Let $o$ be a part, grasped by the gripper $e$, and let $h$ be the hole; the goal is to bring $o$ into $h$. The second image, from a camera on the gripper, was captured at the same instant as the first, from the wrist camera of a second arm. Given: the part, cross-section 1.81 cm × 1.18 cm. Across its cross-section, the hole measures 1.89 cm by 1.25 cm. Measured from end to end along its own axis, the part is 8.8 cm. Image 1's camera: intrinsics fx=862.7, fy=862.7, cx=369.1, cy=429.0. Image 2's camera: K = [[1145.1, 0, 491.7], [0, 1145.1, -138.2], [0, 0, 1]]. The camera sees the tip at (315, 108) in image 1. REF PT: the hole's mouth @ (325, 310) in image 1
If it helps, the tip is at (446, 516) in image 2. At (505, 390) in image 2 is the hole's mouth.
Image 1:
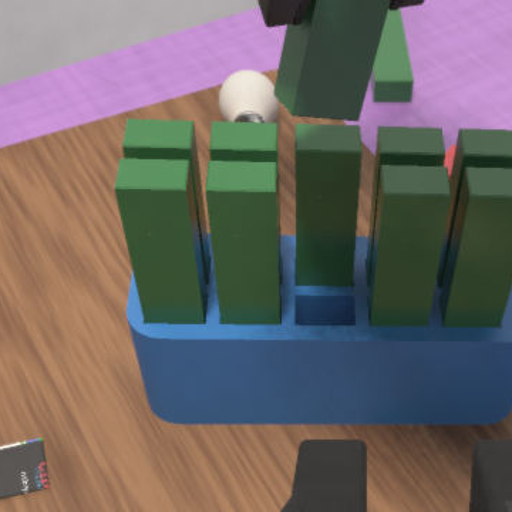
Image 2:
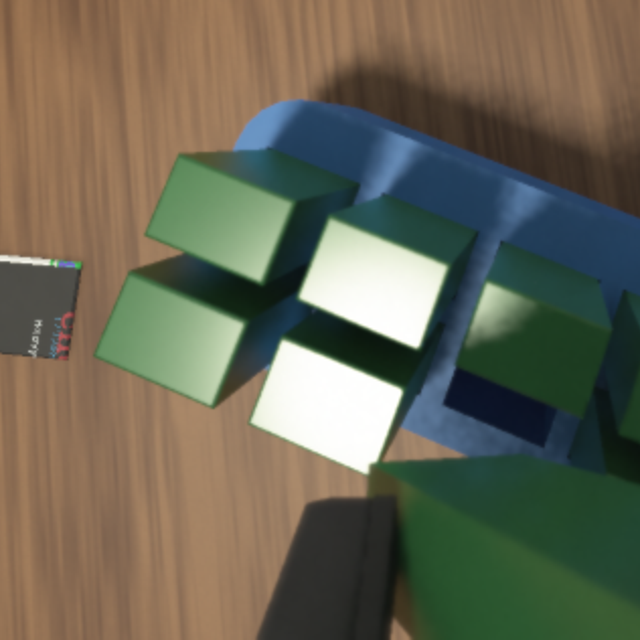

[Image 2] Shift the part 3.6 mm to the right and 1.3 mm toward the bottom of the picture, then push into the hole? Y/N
No. Tilt the part's tail end 17° to the left and 10° toward the bottom of the picture, pivoting on its tip. Roll it 22° clockwise, as seen from its tail end. Then make that move, and slide it straight in.
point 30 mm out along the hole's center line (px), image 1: (327, 239)
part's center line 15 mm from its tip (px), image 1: (330, 46)
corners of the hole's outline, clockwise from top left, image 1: (294, 295), (354, 296), (355, 325), (294, 325)
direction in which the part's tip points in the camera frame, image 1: [-0.26, 0.75, 0.61]
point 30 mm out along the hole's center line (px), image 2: (496, 433)
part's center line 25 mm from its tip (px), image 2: (502, 549)
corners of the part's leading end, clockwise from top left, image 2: (370, 466), (518, 457), (522, 566), (369, 579)
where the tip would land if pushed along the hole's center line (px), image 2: (484, 381)
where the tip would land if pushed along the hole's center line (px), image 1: (312, 310)
